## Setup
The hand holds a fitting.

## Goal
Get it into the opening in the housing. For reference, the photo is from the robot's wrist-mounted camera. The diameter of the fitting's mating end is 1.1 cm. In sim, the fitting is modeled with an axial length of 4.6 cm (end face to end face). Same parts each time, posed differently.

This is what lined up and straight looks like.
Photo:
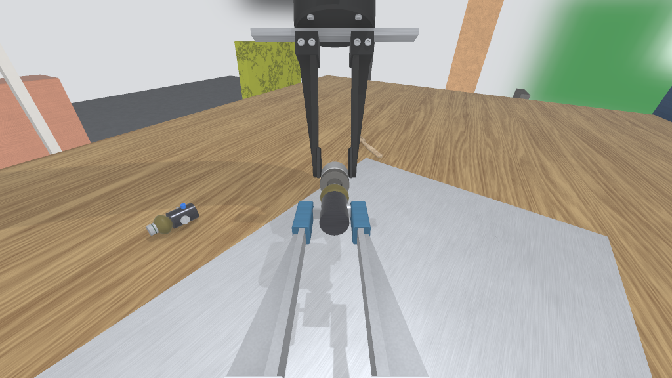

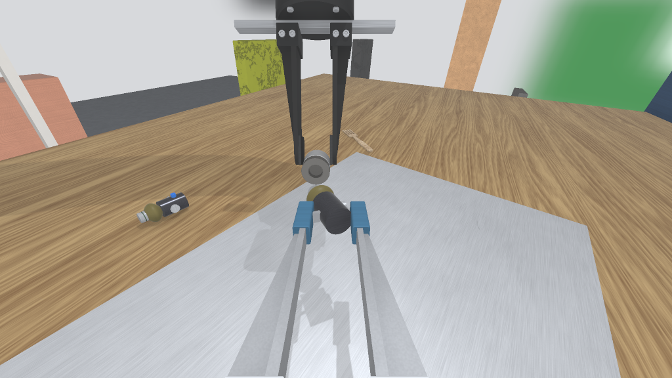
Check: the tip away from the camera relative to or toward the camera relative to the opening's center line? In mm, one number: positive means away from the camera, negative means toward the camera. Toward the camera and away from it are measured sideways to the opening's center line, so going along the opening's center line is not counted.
6.5
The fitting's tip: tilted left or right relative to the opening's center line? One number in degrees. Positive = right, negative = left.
-23
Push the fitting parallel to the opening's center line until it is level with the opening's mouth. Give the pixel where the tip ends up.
x=316, y=179

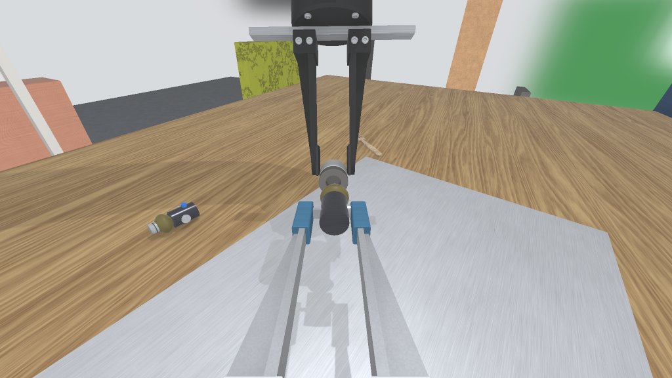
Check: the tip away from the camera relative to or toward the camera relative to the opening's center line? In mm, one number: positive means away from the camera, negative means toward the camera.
1.2
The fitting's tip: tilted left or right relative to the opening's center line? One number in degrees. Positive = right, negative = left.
0
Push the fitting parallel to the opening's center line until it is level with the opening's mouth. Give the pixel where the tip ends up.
x=334, y=184
